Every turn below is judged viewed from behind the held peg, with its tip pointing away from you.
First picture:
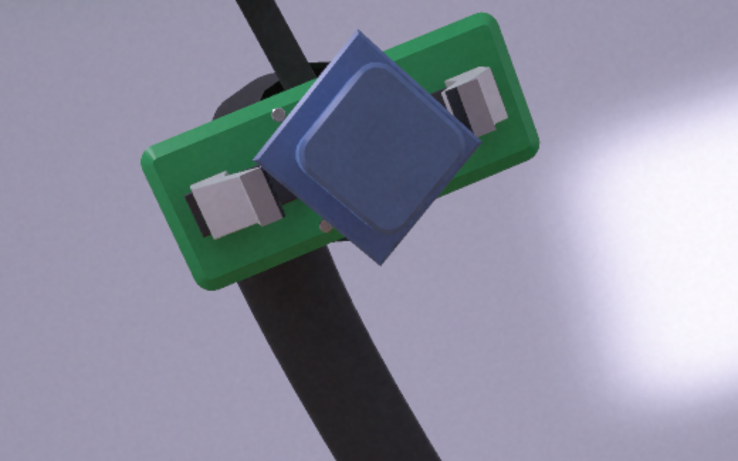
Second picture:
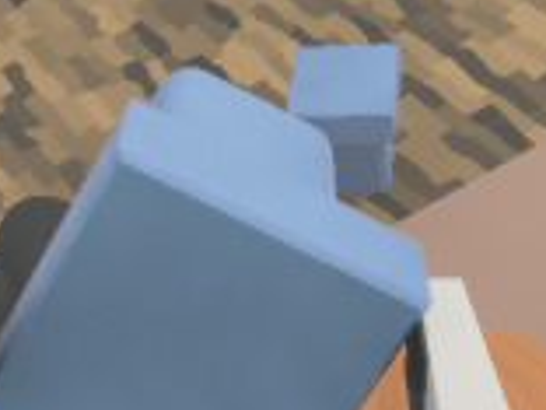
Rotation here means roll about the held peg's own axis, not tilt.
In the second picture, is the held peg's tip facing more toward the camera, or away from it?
away
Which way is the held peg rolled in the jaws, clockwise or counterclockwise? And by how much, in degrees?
clockwise, 28°
